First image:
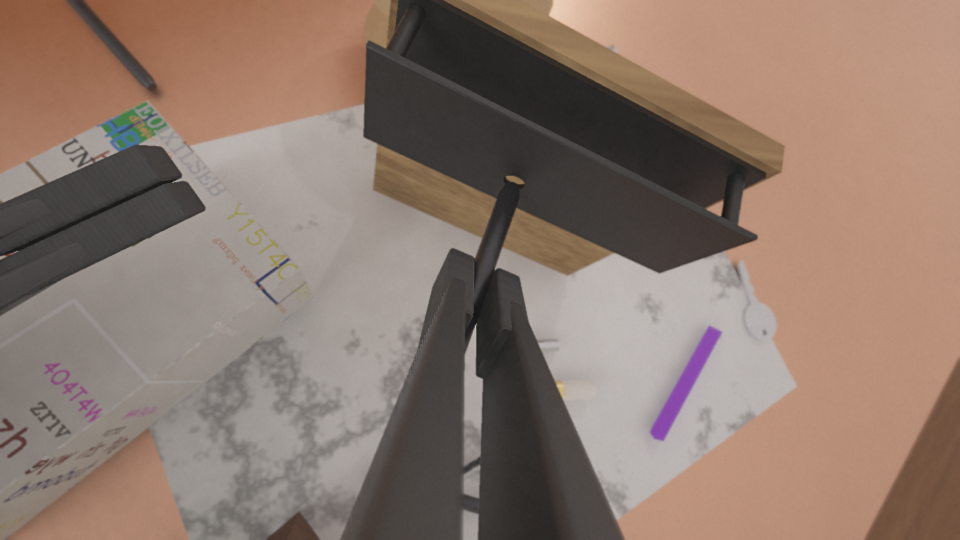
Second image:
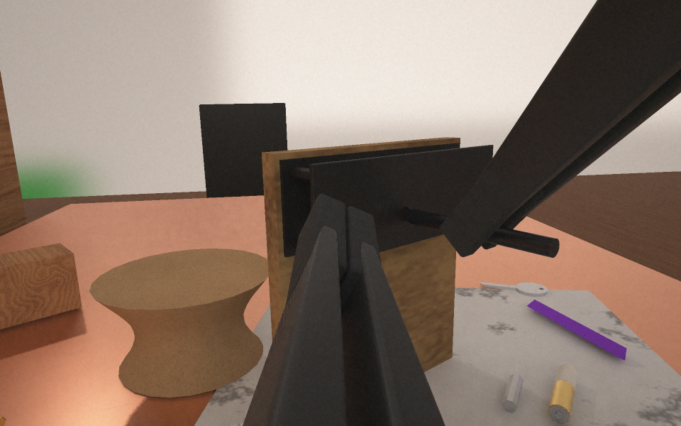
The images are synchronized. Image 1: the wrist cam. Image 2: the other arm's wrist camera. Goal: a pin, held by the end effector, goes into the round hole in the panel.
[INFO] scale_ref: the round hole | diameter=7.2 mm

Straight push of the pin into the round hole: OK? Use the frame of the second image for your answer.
Yes. It's lined up and straight, so guide it straight in.
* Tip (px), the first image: [512, 185]
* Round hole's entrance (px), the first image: [514, 182]
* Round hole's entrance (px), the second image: [404, 214]
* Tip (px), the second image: [406, 215]
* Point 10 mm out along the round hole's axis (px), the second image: [421, 217]
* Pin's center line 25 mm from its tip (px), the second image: [450, 224]
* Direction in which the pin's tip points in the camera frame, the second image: [-0.62, -0.16, 0.77]
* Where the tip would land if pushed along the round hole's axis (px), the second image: [404, 214]
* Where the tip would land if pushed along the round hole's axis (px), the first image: [513, 182]
